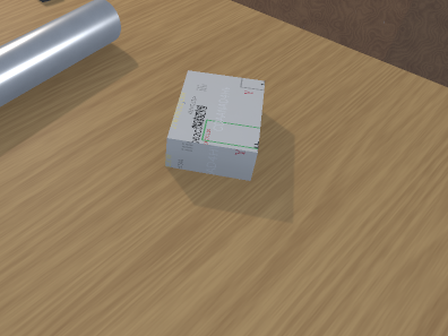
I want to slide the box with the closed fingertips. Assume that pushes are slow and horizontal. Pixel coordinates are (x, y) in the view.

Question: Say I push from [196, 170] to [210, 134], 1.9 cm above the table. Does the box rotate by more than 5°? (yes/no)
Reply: no
